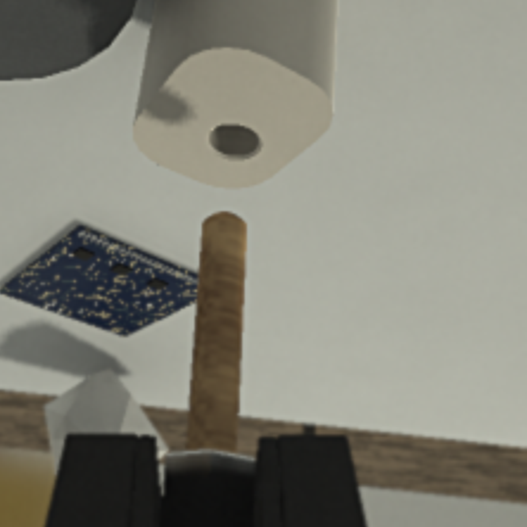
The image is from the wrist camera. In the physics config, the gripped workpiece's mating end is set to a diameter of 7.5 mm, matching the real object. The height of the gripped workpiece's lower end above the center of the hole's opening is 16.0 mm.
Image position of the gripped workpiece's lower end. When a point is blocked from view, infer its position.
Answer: [225, 219]
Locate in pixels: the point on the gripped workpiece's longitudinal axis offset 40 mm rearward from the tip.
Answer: [210, 457]
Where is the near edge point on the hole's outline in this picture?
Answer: [235, 126]
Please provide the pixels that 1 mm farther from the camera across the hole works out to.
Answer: 3.6
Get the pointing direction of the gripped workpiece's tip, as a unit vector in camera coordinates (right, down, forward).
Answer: [0.05, -0.91, 0.40]
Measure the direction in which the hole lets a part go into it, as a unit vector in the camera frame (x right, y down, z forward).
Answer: [0.10, -0.92, 0.39]
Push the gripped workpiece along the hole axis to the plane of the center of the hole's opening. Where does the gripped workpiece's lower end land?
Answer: [233, 141]
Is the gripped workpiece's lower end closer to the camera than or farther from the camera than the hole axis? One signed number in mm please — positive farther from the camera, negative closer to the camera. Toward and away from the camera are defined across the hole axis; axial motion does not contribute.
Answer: -1
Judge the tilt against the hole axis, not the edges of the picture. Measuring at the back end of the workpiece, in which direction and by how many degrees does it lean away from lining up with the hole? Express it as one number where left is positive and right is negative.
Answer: -2°
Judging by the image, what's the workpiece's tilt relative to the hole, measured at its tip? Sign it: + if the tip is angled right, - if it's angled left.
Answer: -2°
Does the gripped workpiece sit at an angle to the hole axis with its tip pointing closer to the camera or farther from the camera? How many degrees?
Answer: farther, 1 deg
